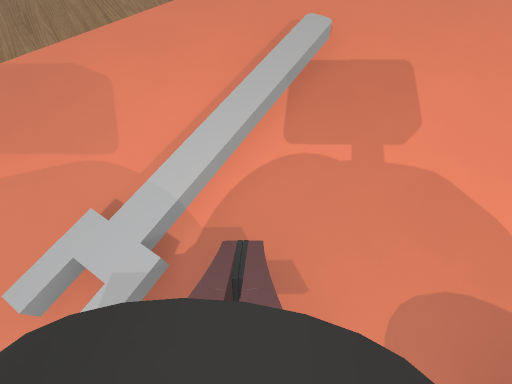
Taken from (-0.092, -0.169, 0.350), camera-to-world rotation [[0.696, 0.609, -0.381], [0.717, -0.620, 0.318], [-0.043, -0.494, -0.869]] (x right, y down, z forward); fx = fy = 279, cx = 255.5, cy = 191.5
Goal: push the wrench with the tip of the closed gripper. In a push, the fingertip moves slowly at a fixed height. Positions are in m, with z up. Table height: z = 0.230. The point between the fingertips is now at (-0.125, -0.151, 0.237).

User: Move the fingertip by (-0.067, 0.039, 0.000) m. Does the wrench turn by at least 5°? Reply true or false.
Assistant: false

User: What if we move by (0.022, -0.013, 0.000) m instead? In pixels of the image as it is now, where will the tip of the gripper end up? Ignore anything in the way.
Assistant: (257, 315)

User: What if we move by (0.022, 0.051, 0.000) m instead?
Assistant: (361, 205)
